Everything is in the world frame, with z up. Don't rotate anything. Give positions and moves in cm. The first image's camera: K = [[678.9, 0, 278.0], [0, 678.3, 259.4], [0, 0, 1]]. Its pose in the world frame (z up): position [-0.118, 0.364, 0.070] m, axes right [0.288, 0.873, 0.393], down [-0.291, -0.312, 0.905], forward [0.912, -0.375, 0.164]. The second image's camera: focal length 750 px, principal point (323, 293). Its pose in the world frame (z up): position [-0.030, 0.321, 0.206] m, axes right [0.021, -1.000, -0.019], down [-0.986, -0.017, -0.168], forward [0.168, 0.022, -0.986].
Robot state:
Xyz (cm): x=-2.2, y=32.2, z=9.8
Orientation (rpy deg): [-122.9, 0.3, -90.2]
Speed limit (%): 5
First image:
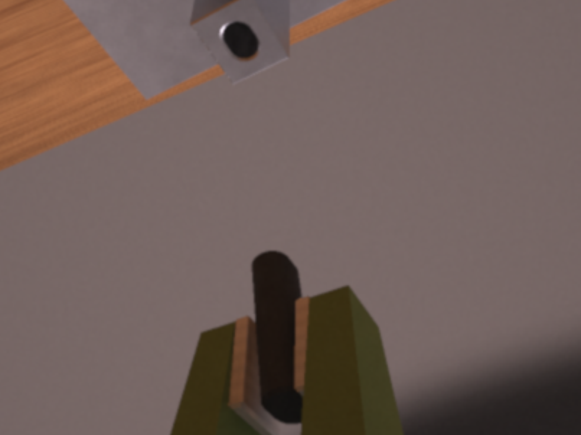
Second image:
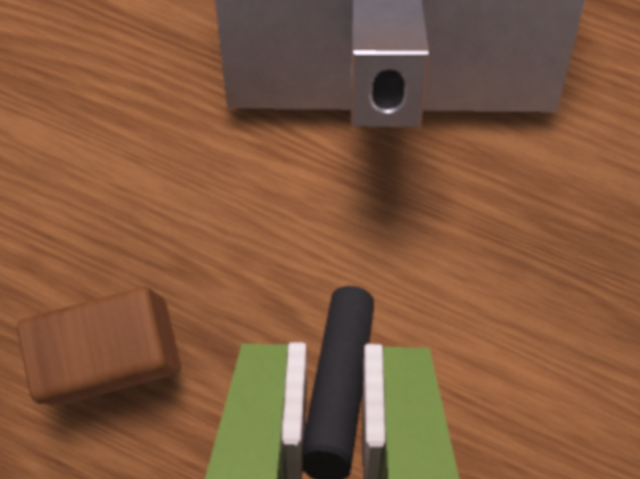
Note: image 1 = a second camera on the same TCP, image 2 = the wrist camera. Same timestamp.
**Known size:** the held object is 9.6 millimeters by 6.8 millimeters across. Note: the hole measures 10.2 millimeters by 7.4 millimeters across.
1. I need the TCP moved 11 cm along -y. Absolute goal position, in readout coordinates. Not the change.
x=-2.2, y=21.2, z=9.8

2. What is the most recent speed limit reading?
5%

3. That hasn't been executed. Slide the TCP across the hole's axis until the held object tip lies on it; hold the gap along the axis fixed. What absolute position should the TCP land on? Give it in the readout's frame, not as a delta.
x=-2.5, y=31.4, z=9.4
